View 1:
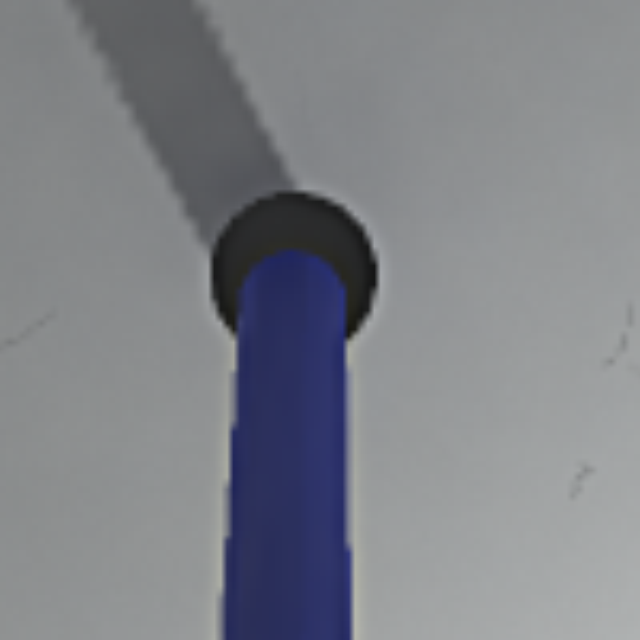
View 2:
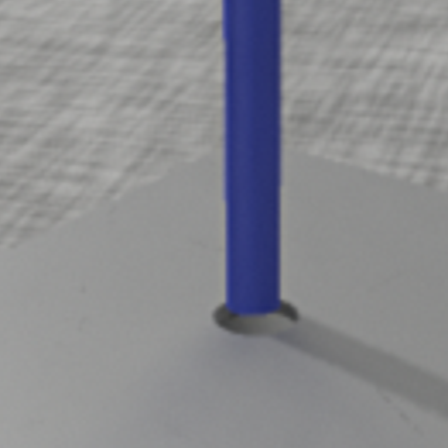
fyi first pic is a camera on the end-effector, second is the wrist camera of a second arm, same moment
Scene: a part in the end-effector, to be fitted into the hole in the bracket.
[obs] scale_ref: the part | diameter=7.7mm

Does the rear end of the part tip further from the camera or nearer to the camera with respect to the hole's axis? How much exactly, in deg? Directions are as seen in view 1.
0.0°
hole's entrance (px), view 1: (293, 278)
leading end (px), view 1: (292, 305)
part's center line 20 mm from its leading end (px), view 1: (290, 412)
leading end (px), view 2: (253, 303)
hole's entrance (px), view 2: (256, 315)
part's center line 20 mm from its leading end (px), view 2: (252, 171)
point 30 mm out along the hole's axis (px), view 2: (254, 113)
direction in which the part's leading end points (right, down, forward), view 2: [0.01, 0.91, 0.41]
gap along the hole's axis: 1.1 mm
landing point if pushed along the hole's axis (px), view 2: (253, 310)
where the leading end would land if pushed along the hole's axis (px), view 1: (292, 299)

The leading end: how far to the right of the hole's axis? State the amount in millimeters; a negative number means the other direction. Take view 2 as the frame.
-0.4
